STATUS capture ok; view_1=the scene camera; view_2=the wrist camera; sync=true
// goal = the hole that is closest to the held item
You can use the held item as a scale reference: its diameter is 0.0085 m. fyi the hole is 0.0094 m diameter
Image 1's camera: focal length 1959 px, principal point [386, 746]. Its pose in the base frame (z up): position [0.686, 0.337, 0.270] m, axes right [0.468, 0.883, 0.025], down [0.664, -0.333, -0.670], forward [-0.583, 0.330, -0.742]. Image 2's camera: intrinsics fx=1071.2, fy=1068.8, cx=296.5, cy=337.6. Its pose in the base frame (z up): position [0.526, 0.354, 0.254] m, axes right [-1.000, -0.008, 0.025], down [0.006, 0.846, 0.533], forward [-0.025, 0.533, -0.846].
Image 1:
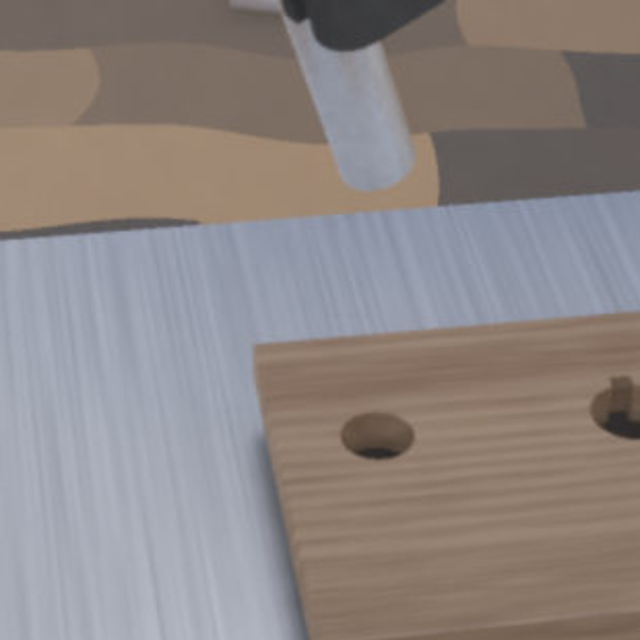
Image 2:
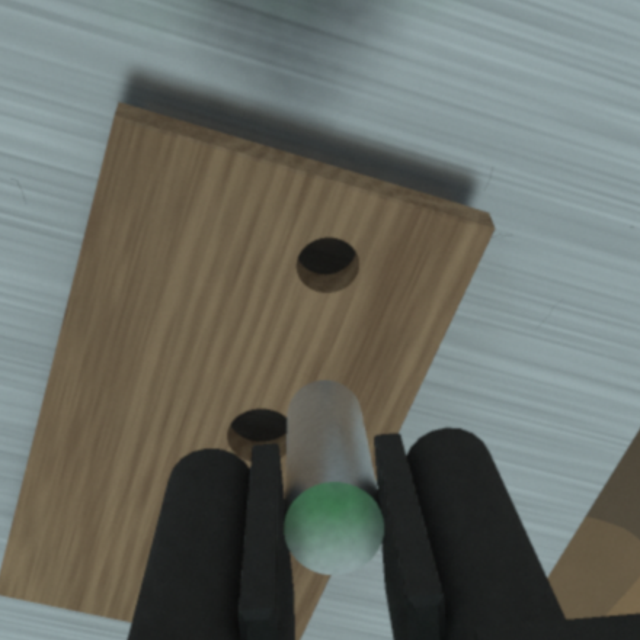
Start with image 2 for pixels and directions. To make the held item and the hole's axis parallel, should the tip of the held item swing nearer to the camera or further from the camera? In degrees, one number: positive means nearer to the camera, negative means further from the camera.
19.3
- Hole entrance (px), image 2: [327, 265]
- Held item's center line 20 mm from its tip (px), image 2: [329, 477]
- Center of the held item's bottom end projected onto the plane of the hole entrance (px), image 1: [370, 451]
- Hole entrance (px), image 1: [377, 435]
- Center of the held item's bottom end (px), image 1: [378, 162]
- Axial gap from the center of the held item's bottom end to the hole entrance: 40 mm

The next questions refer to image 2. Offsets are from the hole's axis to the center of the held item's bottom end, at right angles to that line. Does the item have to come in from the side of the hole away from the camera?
No

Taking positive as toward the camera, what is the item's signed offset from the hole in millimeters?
+2 mm

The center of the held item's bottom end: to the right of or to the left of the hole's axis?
Left
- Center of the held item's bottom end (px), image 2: [324, 415]
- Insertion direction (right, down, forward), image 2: [-0.02, -0.53, 0.85]
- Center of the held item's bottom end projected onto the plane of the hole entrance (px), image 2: [311, 252]
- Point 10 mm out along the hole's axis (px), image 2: [331, 299]
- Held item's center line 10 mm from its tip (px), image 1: [353, 90]

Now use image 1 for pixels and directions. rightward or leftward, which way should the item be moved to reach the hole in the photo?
rightward

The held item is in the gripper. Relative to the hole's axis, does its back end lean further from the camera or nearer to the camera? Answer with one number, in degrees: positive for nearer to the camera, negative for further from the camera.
10.8

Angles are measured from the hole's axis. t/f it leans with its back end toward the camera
true
